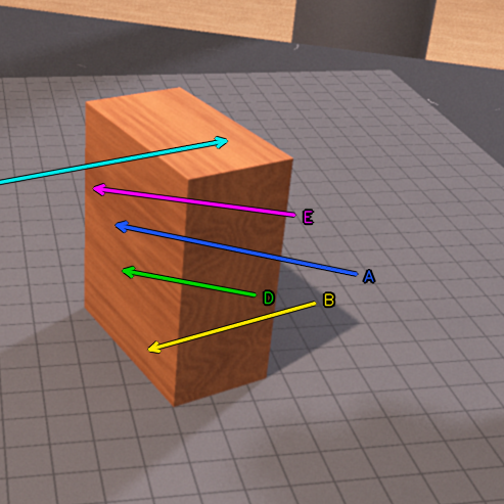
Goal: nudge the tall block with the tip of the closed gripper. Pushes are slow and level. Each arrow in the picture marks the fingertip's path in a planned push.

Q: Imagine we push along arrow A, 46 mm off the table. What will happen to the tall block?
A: It slides, and turns clockwise by about 30° (seen from above).

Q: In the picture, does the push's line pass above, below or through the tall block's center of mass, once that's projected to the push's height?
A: Below it

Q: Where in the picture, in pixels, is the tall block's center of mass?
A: [176, 241]

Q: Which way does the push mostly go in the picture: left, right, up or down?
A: left

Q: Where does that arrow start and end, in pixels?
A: From [355, 274] to [117, 225]
